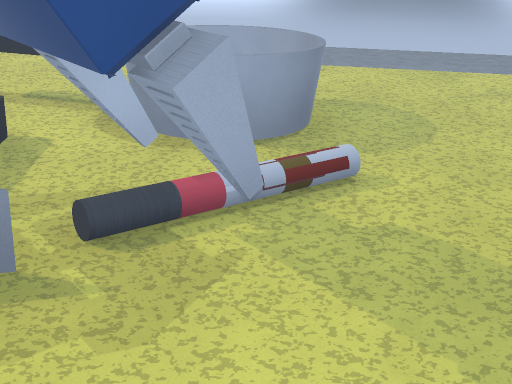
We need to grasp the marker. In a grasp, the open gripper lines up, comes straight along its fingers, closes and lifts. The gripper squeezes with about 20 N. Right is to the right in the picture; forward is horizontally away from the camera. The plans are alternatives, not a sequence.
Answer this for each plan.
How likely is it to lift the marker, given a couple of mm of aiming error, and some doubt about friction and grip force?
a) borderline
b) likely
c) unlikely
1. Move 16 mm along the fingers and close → b
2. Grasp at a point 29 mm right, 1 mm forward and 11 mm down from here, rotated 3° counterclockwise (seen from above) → a
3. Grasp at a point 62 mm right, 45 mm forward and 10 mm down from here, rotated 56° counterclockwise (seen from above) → c
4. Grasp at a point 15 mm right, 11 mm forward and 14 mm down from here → b
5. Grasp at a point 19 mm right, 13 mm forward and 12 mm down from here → b
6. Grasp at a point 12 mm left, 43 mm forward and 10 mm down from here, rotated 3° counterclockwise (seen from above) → c
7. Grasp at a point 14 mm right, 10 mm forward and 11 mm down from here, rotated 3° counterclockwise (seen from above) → b
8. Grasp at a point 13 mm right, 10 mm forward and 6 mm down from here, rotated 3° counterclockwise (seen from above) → c
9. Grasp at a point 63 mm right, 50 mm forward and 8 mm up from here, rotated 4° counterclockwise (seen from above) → c
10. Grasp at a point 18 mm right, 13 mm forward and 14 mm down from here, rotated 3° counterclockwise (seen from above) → b
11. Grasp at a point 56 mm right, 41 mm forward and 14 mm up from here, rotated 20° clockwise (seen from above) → c
